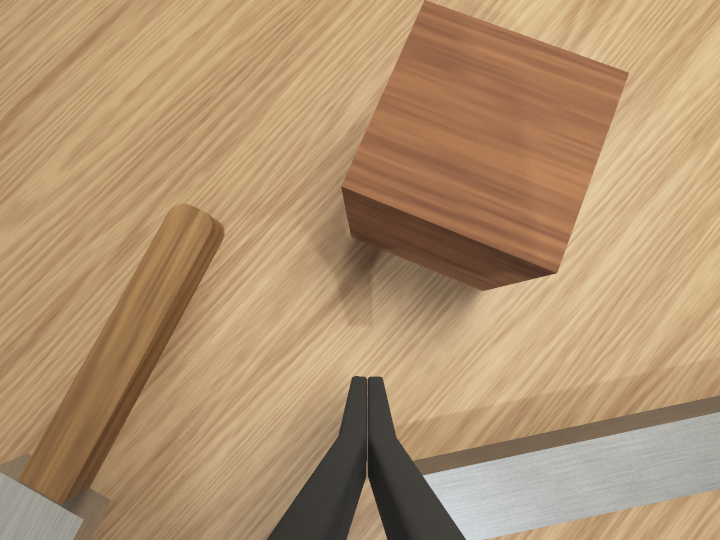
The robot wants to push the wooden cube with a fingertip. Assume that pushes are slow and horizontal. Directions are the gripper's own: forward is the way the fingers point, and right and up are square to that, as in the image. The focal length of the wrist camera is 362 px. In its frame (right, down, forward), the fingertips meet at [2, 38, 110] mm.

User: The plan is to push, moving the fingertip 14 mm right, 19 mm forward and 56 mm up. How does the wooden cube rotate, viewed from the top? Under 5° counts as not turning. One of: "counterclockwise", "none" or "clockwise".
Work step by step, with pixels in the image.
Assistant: The push goes from [367, 395] to [411, 206].
In the image, it goes mostly up.
The center of mass is at [459, 173].
The push's line passes left of the center of mass.
Pushing up, left of the center of mass, turns it clockwise.
Answer: clockwise

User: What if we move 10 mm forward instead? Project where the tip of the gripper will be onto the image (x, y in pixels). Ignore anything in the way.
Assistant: [366, 378]

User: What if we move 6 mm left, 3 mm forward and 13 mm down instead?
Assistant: [347, 429]

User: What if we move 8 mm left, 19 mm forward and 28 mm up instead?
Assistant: [344, 291]
